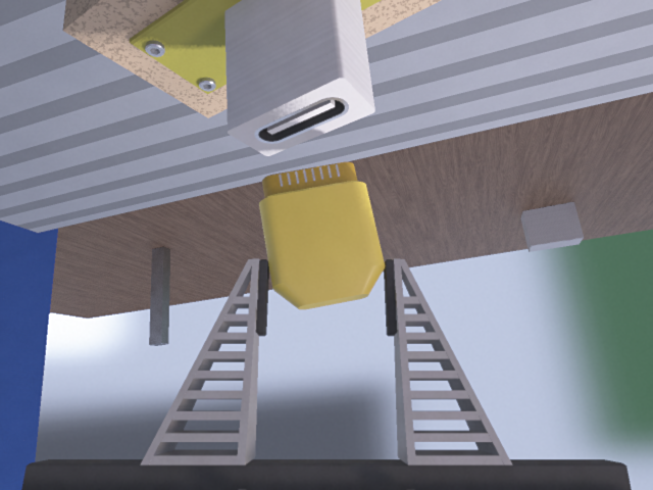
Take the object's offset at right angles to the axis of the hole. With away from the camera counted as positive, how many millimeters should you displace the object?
-8.1 mm
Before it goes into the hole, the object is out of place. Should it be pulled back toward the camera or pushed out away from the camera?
Pulled back
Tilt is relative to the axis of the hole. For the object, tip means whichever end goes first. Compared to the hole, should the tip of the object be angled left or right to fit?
Right.
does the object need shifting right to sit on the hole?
no
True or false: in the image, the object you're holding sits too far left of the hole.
False
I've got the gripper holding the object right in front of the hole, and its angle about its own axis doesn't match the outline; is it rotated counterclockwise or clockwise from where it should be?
It's rotated 32° clockwise from where it should be.
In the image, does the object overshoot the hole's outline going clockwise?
Yes.
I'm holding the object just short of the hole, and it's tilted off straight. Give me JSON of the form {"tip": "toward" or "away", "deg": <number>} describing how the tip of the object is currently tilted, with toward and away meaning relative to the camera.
{"tip": "toward", "deg": 2}
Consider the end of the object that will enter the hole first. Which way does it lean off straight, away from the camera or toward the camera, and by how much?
Toward the camera, 2°
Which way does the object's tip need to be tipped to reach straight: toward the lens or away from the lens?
Away from the lens, by 2°.
